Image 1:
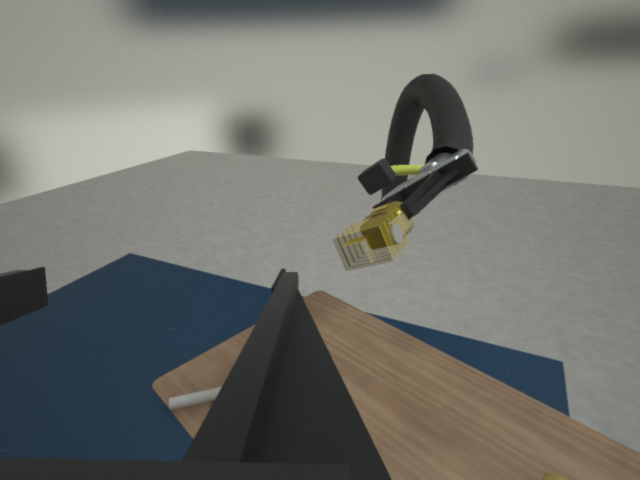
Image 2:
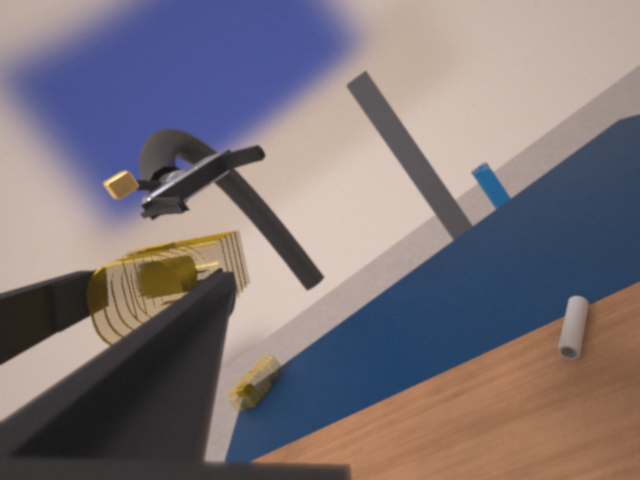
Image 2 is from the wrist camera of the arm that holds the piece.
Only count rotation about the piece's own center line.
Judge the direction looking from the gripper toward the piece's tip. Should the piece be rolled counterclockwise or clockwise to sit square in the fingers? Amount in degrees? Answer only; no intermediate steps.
Clockwise, 11 degrees
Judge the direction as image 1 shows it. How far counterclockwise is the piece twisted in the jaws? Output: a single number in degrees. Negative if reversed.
-11
